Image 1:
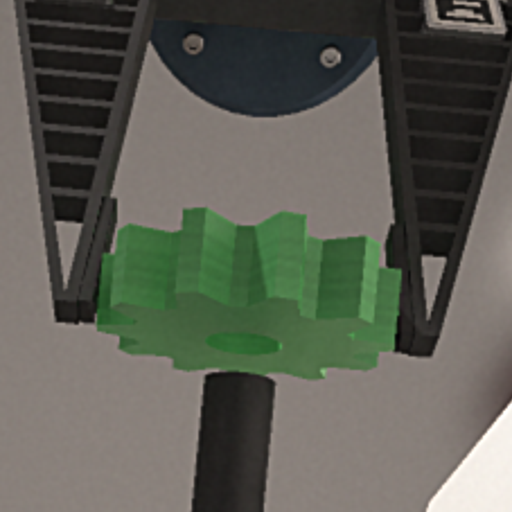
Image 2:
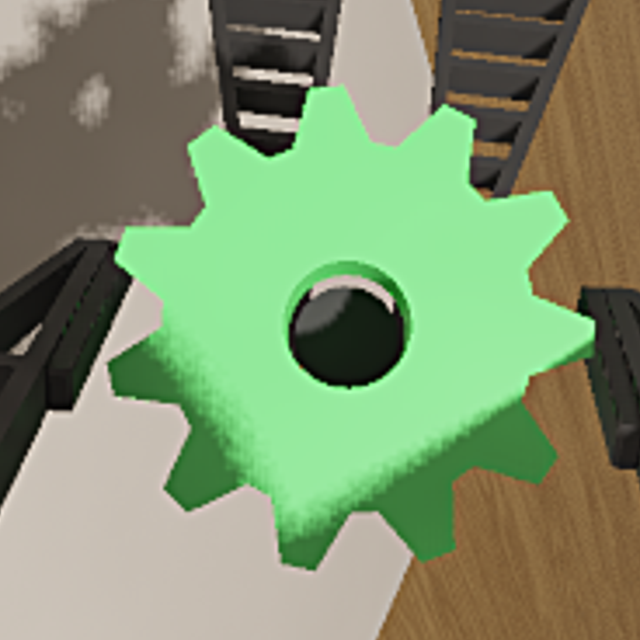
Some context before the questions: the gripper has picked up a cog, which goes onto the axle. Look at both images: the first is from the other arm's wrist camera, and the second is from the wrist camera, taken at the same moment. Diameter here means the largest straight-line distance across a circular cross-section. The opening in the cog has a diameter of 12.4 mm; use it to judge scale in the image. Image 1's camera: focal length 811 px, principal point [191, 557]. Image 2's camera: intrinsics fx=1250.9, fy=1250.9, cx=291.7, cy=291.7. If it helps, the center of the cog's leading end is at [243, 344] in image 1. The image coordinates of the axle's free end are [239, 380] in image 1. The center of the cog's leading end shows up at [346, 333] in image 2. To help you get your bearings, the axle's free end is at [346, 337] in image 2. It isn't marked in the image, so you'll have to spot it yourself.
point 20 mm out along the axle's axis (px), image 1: [251, 257]
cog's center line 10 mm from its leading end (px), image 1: [249, 282]
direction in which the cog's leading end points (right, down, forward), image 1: [-0.10, 1.00, -0.01]
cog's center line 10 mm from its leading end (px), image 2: [347, 325]
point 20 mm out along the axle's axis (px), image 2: [347, 322]
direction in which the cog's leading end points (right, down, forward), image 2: [0.04, 0.11, 0.99]
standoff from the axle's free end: 5.9 mm
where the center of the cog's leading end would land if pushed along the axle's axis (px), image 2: [346, 337]
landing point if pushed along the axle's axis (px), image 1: [239, 380]
